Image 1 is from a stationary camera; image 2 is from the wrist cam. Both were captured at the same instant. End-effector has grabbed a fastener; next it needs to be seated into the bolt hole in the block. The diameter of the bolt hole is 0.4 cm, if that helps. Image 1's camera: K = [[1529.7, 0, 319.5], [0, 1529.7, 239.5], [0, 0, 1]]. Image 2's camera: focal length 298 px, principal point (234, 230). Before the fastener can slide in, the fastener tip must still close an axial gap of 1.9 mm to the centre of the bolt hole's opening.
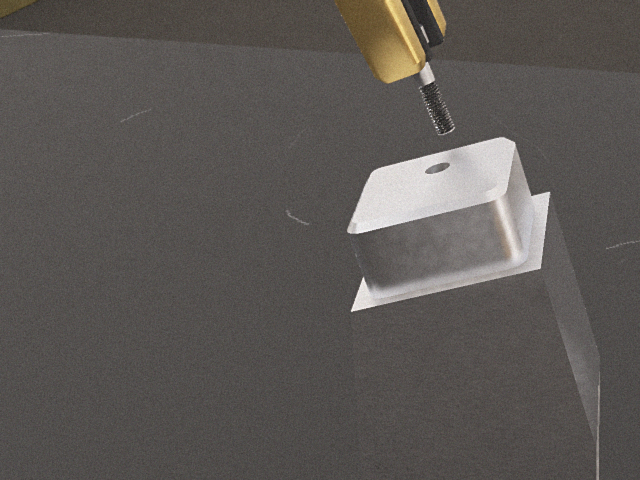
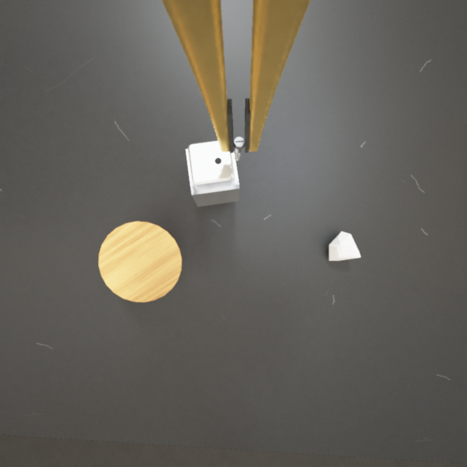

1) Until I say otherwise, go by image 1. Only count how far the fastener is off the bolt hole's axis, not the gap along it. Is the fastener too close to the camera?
No.
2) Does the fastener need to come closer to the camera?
Yes.
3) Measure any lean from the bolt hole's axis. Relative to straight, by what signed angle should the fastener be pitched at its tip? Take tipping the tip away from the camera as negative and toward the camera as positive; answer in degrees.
-4.9°
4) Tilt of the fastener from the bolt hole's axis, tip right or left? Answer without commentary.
right
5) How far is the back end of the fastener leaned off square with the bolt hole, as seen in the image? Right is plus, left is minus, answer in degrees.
-4.5°
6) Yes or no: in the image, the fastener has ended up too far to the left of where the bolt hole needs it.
No
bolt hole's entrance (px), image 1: (437, 168)
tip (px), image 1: (446, 131)
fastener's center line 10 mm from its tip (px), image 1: (422, 73)
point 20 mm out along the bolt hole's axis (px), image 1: (397, 46)
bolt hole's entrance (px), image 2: (218, 160)
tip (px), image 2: (237, 158)
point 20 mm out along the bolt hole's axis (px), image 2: (216, 145)
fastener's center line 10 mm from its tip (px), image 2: (238, 149)
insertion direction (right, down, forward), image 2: [0.00, 0.15, 0.99]
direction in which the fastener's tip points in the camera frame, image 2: [-0.06, 0.25, 0.97]
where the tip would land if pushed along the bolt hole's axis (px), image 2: (237, 159)
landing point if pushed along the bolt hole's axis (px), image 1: (450, 142)
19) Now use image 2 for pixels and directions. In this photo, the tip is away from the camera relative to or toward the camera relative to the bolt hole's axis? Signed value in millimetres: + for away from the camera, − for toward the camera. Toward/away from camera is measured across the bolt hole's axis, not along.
0
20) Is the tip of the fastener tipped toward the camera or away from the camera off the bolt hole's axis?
toward
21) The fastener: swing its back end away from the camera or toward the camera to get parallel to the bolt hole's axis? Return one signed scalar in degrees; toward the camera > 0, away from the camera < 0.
5.8
